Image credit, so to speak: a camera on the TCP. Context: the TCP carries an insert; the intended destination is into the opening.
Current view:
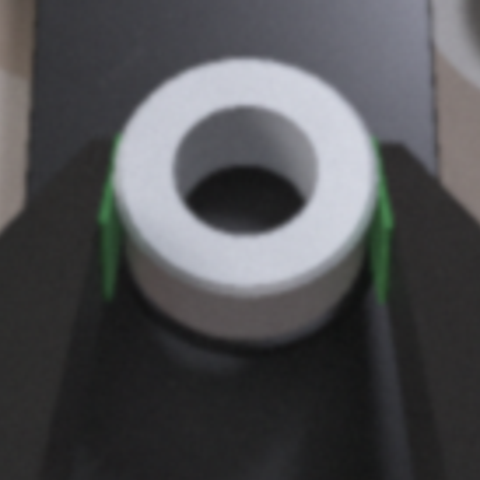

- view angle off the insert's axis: 24.1°
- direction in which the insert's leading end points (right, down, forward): [0.05, 0.42, 0.91]
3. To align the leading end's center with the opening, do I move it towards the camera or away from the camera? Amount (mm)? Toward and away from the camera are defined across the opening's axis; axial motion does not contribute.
4.4 mm away
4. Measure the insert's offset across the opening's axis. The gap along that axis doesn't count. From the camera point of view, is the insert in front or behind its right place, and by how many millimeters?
In front, 4.4 mm
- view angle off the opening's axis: 19.1°
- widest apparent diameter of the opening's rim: 252 px
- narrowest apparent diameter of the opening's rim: 236 px
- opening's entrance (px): (247,220)
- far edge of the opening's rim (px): (250,105)
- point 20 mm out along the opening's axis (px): (248,170)
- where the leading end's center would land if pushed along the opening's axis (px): (243,249)
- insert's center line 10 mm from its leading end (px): (245,192)
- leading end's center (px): (244,224)
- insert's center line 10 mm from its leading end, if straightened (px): (245,198)
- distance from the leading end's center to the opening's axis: 4.4 mm
